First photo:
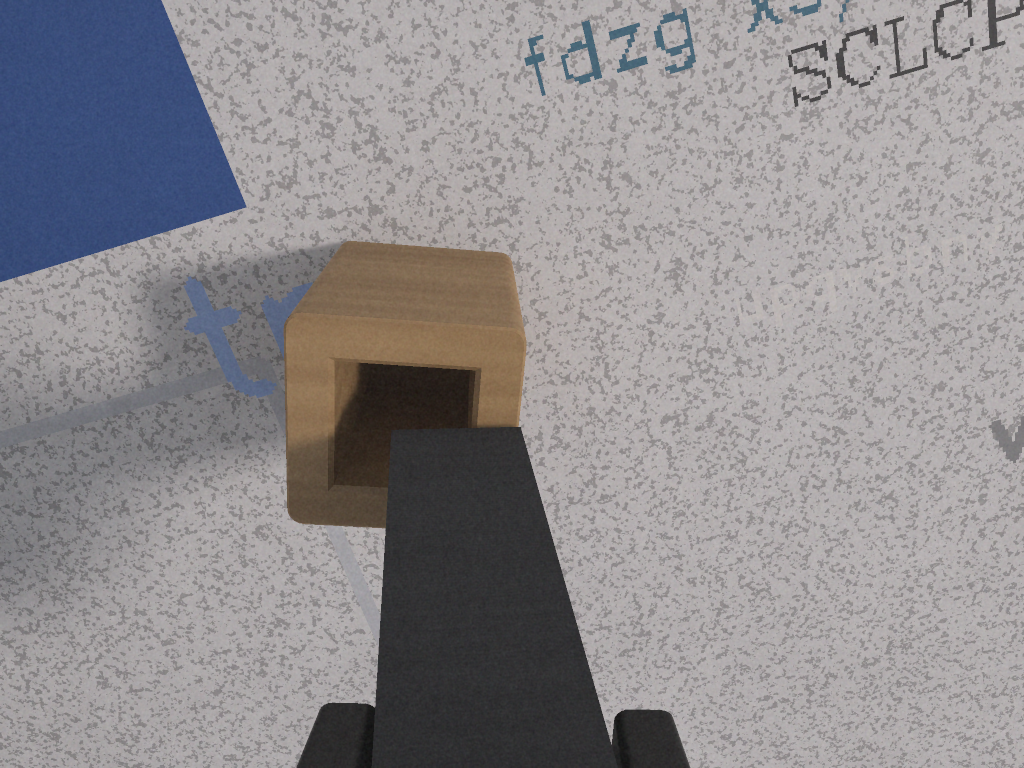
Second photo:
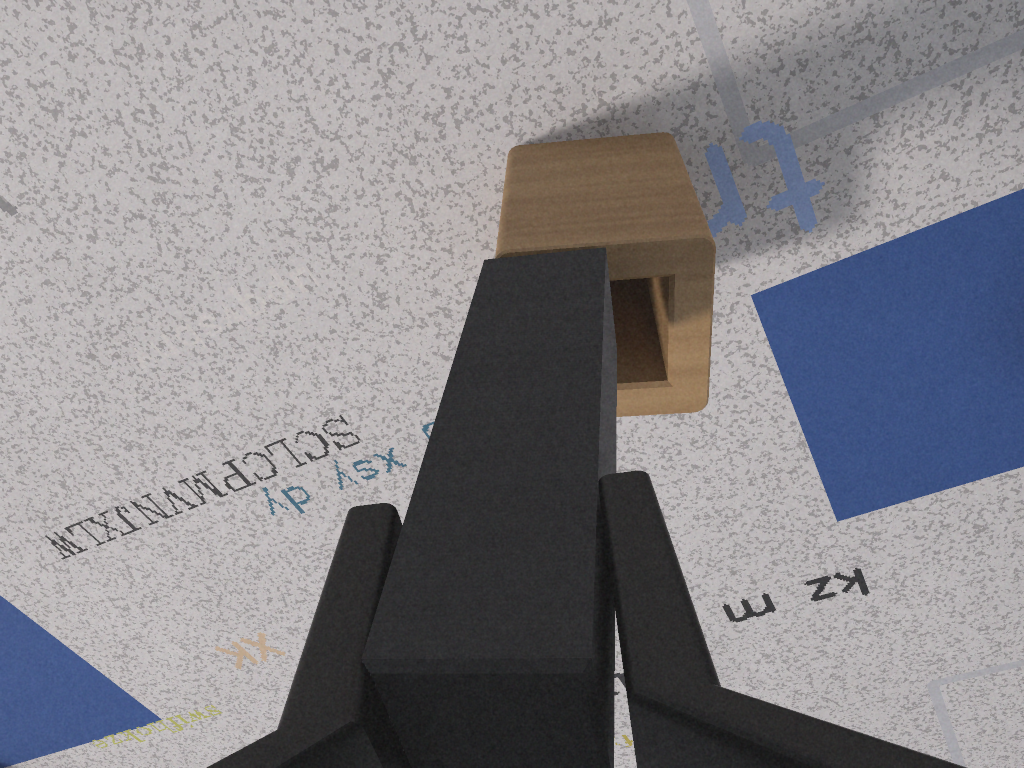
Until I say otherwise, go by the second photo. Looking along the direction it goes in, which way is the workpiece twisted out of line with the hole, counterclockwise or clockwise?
It's twisted 3.5° counterclockwise out of line.
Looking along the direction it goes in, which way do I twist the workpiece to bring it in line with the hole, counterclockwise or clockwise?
Twist it 3.5° clockwise.
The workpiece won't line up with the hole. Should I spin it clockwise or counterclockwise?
Spin it 3.5° clockwise.
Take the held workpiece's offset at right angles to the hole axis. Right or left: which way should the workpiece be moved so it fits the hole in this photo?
right
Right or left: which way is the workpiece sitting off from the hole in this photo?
left
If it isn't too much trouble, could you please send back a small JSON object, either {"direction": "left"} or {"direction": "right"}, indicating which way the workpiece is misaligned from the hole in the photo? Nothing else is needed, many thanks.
{"direction": "left"}
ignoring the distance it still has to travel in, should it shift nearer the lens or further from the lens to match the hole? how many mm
further from the lens, 7.7 mm
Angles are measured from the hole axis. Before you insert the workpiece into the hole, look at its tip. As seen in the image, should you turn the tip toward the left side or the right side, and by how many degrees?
The left side, 4.2 degrees
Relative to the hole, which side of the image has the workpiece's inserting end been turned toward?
Right
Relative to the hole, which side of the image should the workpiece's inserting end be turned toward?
Left
